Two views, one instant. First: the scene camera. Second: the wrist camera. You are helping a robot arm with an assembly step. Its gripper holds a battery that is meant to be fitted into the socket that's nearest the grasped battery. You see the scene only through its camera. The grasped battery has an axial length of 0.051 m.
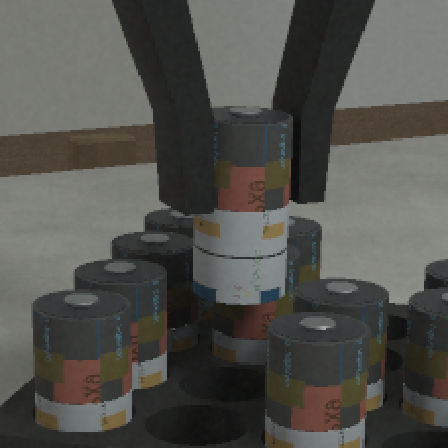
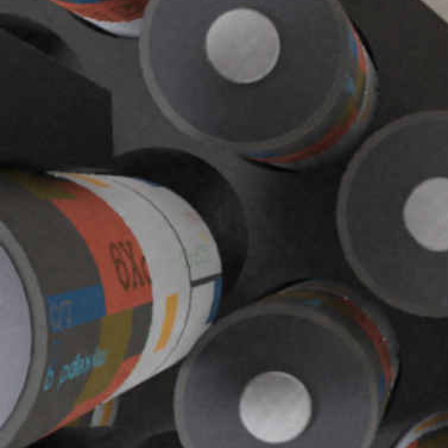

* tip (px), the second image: [122, 277]
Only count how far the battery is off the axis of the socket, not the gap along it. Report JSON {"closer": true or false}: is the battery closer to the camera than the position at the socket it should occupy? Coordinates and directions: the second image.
{"closer": true}
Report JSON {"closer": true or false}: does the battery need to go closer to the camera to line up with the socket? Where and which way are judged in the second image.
{"closer": false}
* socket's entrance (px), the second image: [158, 236]
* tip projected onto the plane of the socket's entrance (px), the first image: [237, 377]
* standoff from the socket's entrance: 25.9 mm
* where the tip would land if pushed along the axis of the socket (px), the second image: [181, 266]
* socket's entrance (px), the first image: [228, 383]
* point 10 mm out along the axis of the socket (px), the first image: [228, 350]
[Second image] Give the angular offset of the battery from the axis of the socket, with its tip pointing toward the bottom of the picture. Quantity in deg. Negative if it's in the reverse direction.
-1
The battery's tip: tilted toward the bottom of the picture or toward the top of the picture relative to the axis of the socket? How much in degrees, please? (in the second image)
1° up
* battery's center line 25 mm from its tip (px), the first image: [242, 205]
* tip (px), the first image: [238, 291]
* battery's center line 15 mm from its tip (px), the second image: [73, 288]
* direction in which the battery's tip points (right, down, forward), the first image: [-0.05, 0.93, 0.38]
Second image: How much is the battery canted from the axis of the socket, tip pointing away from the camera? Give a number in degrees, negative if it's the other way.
-1
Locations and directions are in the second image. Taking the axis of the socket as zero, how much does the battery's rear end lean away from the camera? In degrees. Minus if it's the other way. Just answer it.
1
